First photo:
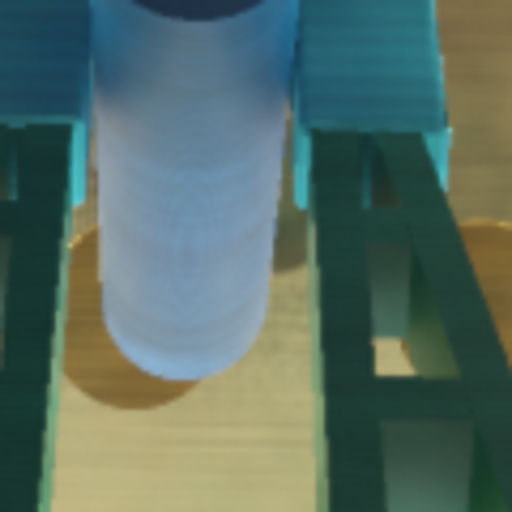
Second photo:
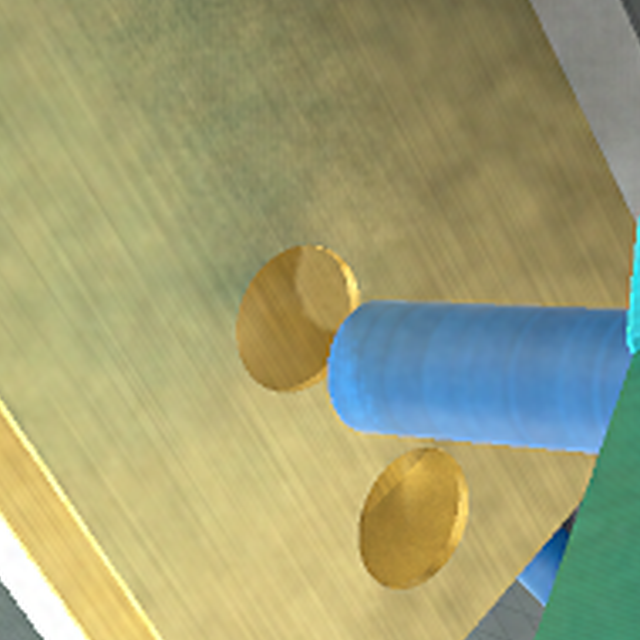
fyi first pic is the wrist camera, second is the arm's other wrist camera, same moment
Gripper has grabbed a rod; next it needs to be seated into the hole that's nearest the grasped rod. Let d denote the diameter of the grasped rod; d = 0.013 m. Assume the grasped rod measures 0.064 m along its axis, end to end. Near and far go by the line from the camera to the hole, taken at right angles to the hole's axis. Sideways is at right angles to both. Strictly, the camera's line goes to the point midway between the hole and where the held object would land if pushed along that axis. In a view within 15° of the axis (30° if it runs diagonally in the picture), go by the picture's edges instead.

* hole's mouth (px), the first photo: (136, 310)
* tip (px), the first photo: (184, 294)
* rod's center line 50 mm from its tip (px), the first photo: (194, 18)
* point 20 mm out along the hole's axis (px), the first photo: (131, 271)
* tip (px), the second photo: (374, 365)
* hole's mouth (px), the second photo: (299, 318)
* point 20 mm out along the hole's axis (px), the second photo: (419, 351)
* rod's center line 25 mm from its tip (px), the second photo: (568, 377)
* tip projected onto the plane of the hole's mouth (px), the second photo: (315, 348)
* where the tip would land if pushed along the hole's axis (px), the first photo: (184, 313)
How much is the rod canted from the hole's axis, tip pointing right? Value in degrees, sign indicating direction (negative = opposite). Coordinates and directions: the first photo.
-0.5
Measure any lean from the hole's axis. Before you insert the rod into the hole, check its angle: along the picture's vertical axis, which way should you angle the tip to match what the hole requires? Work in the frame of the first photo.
Up
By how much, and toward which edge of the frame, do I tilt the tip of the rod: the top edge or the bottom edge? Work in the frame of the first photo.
10.9° toward the top edge
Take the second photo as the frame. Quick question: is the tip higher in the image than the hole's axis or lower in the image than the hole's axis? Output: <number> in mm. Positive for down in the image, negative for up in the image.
2.5
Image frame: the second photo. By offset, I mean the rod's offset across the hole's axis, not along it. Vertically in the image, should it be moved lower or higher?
Higher
